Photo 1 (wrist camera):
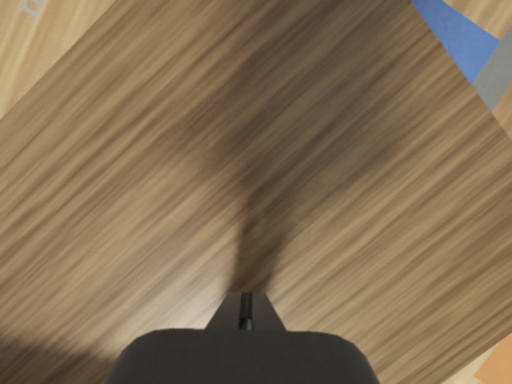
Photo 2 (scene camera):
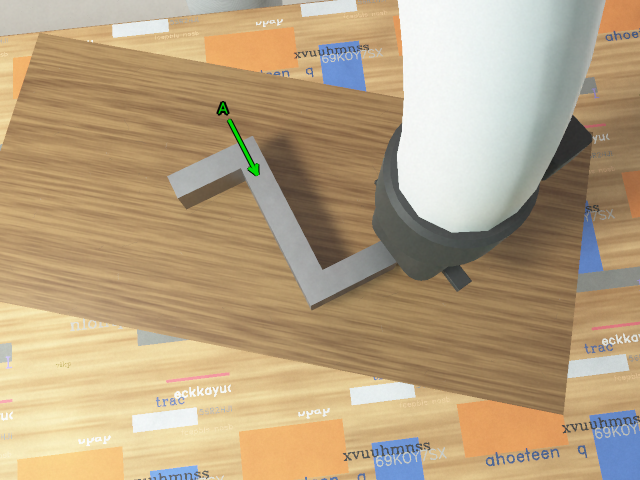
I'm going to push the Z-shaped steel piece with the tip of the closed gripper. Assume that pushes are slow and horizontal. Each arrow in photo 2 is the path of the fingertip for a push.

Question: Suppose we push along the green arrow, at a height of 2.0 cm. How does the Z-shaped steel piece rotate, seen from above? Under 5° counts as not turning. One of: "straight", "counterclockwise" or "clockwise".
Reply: straight

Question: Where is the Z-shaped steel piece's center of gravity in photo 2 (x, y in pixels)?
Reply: (282, 223)
